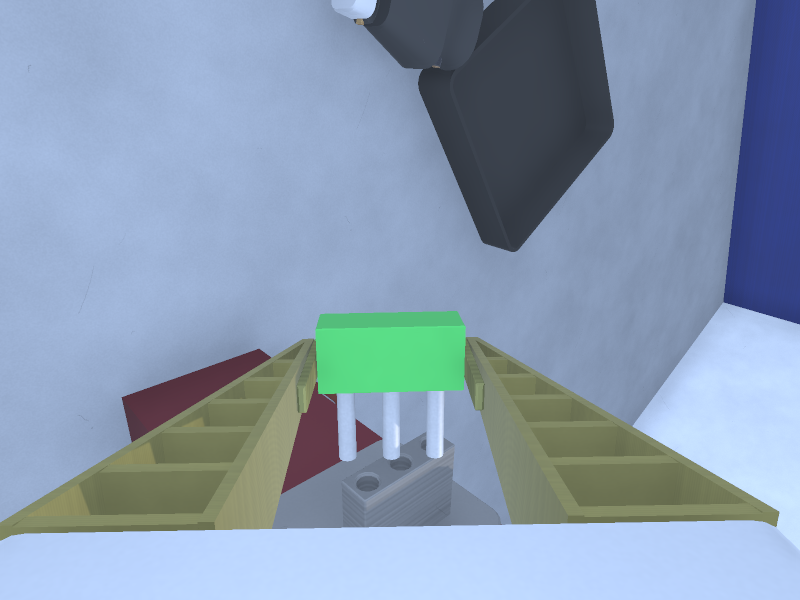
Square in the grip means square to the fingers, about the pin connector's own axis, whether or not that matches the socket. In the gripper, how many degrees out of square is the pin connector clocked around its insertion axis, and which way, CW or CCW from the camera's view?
1.8° CCW
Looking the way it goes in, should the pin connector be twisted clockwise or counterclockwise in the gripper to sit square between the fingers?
It should be twisted clockwise in the gripper.
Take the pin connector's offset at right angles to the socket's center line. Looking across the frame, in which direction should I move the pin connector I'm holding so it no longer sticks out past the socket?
To the right.
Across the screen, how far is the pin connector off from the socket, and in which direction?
2.6 mm to the left
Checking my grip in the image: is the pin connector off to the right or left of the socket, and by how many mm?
Left, 2.6 mm
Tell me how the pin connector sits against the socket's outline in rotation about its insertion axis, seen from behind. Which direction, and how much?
Clockwise, 39.4 degrees
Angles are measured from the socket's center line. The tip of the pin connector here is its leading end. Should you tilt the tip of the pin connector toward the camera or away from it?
away
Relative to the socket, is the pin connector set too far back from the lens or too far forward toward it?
Too far forward toward the lens, 1.2 mm.
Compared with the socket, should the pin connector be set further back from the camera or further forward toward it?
Further back
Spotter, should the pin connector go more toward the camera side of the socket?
No
